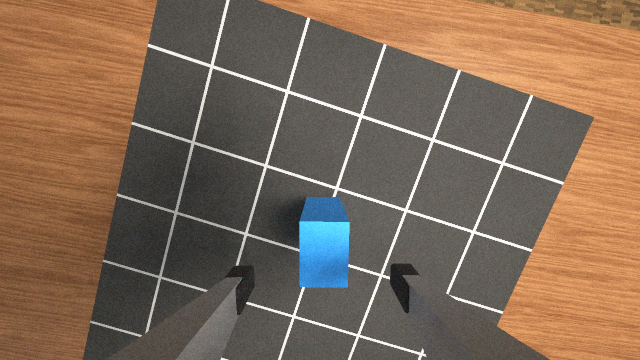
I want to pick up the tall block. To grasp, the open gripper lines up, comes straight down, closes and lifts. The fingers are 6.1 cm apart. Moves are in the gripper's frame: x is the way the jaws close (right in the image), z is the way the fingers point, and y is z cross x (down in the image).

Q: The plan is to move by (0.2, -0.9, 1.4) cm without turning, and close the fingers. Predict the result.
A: The fingers miss it, and close on air.

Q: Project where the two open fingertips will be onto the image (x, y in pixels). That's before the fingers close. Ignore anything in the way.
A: (264, 244) and (385, 242)

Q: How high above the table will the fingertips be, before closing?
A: 6.4 cm
